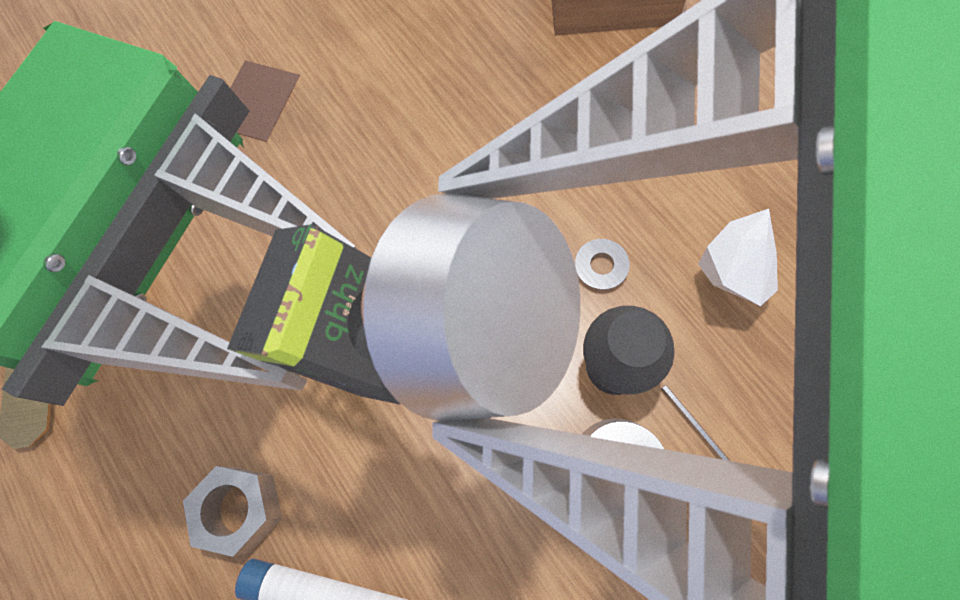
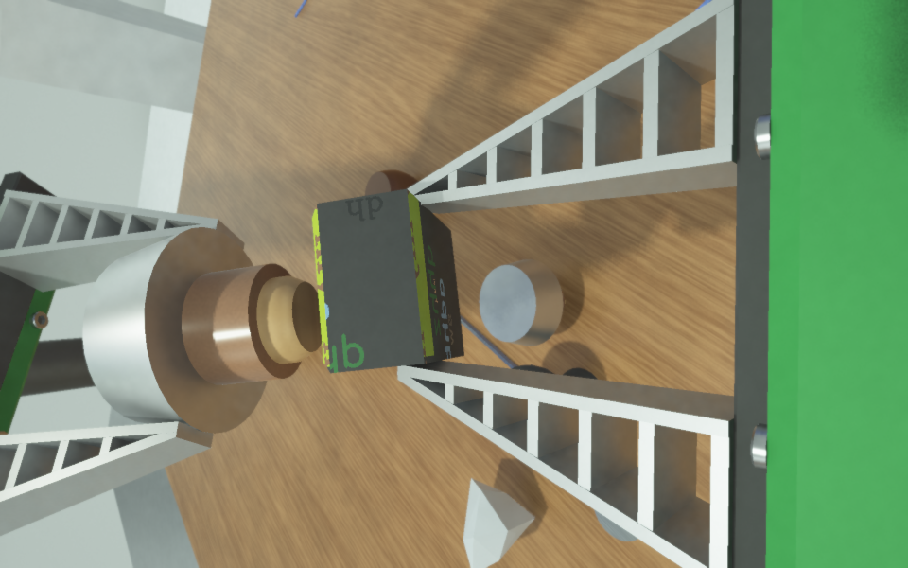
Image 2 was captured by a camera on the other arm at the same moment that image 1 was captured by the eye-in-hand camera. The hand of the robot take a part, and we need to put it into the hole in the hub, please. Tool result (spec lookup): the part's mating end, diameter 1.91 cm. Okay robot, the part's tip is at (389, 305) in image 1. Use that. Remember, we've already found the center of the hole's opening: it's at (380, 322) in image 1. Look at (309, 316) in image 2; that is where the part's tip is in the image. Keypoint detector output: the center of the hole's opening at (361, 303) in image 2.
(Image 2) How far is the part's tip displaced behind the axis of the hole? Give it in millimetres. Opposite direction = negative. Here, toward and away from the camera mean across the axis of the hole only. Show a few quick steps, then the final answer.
Image 2: tip at (309, 316), hole at (361, 303)
Image 1: tip at (389, 305), hole at (380, 322)
Let g be the gap along the axis, d the offset away from image 2's camera, and s the offset downward in image 2
s ≈ 1.6 mm
In image 2 it looks 11.7 mm out along the axis: 0.94 g - 0.34 d = 11.7
In image 1 it looks 1.7 mm out along the axis: 0.6 g + 0.73 d + 0.32 s = 1.7
Solving: g = 10.0 mm, d = -6.6 mm
Answer: -6.6

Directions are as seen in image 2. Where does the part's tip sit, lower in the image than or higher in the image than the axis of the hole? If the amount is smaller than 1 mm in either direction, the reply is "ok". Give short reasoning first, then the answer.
Tip at (309, 316), hole at (361, 303)
Gap along the axis ≈ 10.0 mm
Pushed straight in, it lands at (352, 311)
Its miss has a component of 7.2 px toward the bottom of the picture
Scale that way ≈ 4.51 px/mm
Offset = 7.2 / 4.51 = 1.6 mm
Answer: lower

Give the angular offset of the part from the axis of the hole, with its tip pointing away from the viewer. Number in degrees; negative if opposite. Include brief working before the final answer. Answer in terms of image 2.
Tip at (309, 316)
30 mm back along its center line: (188, 332)
If it were straight, that would be at (187, 331)
The difference has a component of 0.7 px away from the viewer
At about 2.86 px/mm, that's 0.7 / 2.86 = 0.2 mm
Its rear end leans asin(0.2 / 30) = 0° that way
Answer: 0

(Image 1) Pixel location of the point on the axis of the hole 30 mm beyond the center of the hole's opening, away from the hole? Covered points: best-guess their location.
(466, 327)

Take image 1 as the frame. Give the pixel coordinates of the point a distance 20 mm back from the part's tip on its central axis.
(450, 307)

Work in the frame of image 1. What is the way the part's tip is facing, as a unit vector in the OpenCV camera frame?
[-0.73, -0.01, 0.68]

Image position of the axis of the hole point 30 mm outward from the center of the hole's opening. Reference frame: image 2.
(242, 318)

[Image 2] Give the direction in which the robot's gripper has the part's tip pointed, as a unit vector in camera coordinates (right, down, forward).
[0.97, -0.13, -0.19]

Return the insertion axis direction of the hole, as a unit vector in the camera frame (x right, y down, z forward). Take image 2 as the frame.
[0.98, -0.13, -0.18]

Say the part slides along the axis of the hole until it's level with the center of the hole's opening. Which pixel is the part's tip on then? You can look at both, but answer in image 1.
(364, 304)
